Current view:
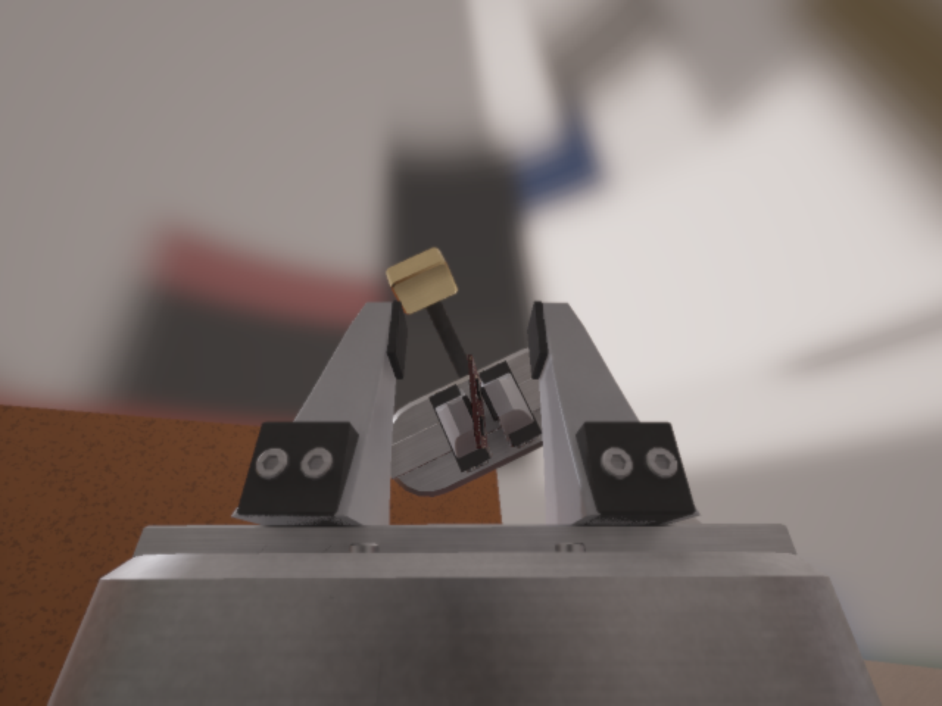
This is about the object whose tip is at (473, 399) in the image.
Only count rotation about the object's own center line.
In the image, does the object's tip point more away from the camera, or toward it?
toward

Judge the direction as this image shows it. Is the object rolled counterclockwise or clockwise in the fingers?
clockwise

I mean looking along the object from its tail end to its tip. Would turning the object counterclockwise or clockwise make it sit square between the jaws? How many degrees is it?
19° clockwise
